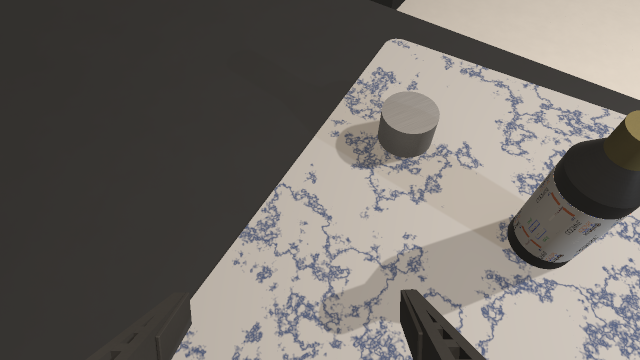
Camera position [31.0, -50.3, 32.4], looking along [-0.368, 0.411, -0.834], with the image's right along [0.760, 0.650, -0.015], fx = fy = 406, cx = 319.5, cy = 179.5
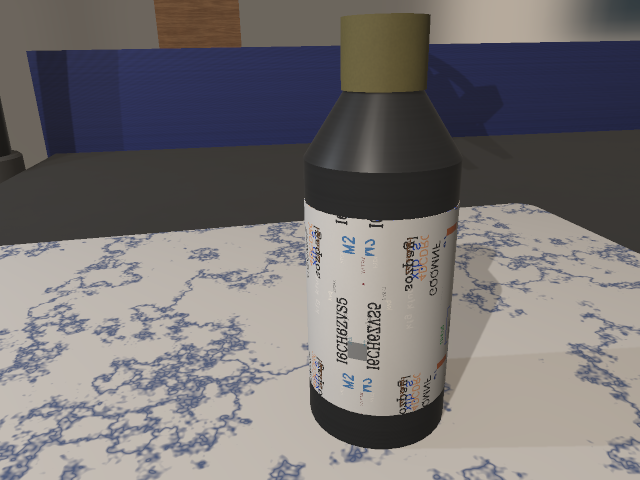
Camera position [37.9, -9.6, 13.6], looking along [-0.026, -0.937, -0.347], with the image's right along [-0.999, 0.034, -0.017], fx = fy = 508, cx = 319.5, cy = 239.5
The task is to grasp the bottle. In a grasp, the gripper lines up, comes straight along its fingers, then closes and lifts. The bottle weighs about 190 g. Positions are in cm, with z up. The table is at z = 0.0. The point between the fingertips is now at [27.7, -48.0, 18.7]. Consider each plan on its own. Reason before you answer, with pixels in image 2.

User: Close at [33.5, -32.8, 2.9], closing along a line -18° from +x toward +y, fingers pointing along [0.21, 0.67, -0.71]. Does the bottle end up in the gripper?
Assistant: Open fingertips: [328, 269] and [467, 283]
Their height above the table: 2.9 cm
Way in: clear.
Between the pads: nothing. They close 4.4 cm short of it.
Answer: No

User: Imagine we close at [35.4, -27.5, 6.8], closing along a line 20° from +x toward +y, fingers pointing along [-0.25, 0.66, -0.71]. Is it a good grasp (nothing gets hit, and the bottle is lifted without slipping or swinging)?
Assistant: Open fingertips: [285, 257] and [450, 230]
Their height above the table: 6.8 cm
Way in: clear.
The fingers overlap it by 3.5 cm from their tips.
Width at the pads: 5.2 cm
Once gripped, the pads press on it about 5° from head-on.
Weight: about 190 g
Center of mass: [378, 264]
The pads can hold that.
Answer: Yes.

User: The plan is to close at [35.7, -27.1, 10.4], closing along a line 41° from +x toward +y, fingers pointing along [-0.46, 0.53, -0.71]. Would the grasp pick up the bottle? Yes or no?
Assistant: Open fingertips: [291, 165] and [428, 137]
Their height above the table: 10.4 cm
Way in: clear.
The fingers overlap it by 1.9 cm from their tips.
Width at the pads: 5.1 cm
Once gripped, the pads press on it about 20° from head-on.
Weight: about 190 g
Center of mass: [378, 264]
The pads can hold that.
Answer: Yes

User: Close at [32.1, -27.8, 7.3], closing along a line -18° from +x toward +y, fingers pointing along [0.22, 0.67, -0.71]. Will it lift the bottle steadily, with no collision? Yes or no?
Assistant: Open fingertips: [368, 217] and [558, 230]
Their height above the table: 7.3 cm
Way in: a finger hits the bottle at [371, 178].
Answer: No

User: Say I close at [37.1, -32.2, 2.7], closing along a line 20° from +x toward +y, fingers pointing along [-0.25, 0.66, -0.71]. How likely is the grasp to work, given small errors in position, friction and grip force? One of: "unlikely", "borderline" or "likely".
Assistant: Open fingertips: [256, 300] and [387, 275]
Their height above the table: 2.7 cm
Way in: clear.
Between the pads: nothing. They close 3.7 cm to the side of it.
Answer: unlikely

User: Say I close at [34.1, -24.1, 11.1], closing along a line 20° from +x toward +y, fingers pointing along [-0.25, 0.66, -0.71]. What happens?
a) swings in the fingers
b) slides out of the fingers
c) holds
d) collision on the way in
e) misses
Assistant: Open fingertips: [324, 152] and [532, 133]
Their height above the table: 11.1 cm
Way in: clear.
The fingers overlap it by 5.5 cm from their tips.
Width at the pads: 2.5 cm
Once gripped, the pads press on it head-on.
Weight: about 190 g
Center of mass: [378, 264]
The pads can hold that.
Answer: c
